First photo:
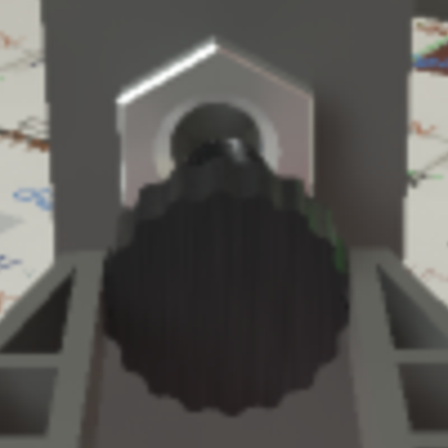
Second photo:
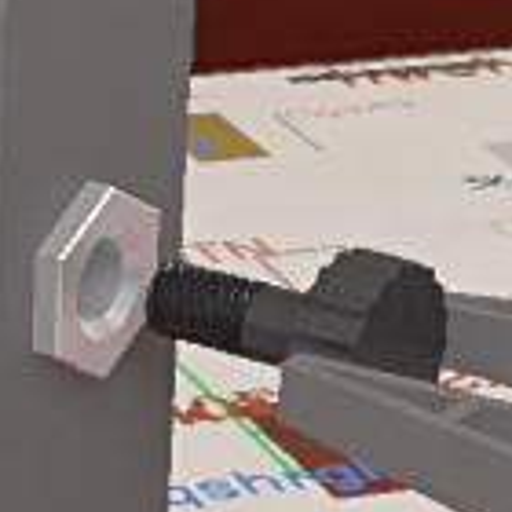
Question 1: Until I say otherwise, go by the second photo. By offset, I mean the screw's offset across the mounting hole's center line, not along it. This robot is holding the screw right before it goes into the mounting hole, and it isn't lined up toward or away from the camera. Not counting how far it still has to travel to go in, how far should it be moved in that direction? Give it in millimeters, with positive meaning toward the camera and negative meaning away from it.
+0.9 mm

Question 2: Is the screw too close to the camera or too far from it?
Too far
